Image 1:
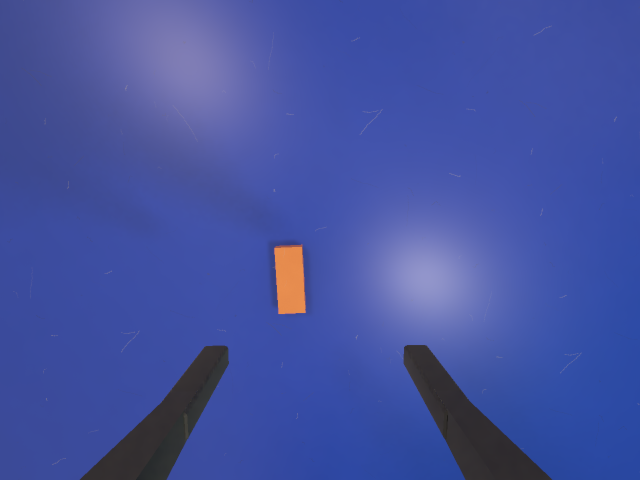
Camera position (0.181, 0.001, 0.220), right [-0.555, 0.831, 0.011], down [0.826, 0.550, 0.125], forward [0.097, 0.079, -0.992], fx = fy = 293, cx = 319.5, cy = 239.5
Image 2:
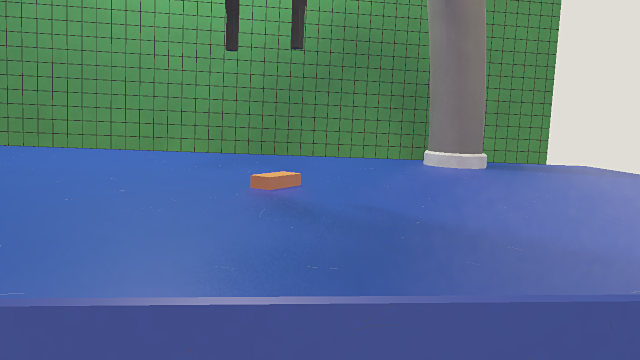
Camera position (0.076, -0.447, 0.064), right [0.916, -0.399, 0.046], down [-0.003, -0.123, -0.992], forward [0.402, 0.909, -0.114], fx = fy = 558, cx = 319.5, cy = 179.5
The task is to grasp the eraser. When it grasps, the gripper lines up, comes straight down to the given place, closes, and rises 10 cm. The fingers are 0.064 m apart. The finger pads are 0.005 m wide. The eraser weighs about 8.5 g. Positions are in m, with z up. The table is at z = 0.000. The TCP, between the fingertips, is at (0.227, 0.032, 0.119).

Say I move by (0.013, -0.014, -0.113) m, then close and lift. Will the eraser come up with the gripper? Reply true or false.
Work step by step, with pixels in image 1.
Open fingertips: (249, 281) and (334, 281)
Their height above the table: 0.006 m
Way in: clear.
The fingers overlap it by 0.005 m from their tips.
Width at the pads: 0.019 m
Once gripped, the pads press on it head-on.
Weight: about 8.5 g
Center of mass: (290, 278), 0.002 m horizontally from the middle of where it's gripped
The pads can hold that.
Answer: true
